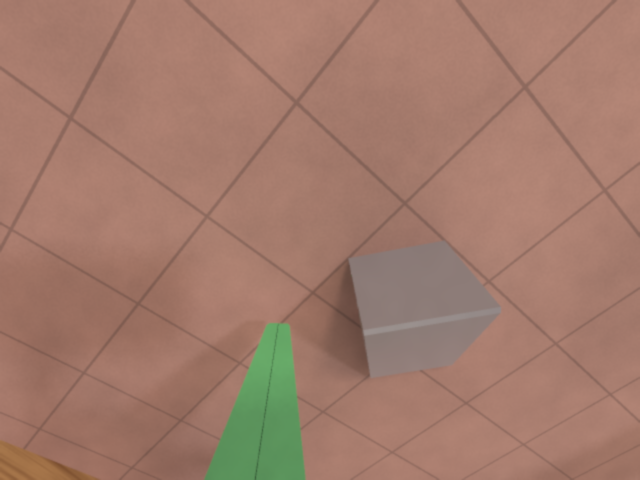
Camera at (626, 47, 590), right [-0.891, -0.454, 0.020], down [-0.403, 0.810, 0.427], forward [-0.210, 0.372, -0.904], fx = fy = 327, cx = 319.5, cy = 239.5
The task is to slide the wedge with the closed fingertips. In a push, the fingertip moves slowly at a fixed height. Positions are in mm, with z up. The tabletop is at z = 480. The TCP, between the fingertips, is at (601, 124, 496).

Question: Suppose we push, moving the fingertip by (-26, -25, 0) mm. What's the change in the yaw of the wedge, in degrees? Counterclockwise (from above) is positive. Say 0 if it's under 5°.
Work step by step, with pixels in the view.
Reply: The push goes from (278, 327) to (374, 303).
In the view, it goes mostly right.
The center of mass is at (410, 318).
The push's line passes above the center of mass.
Pushing right, above the center of mass, turns it clockwise.
Answer: -15
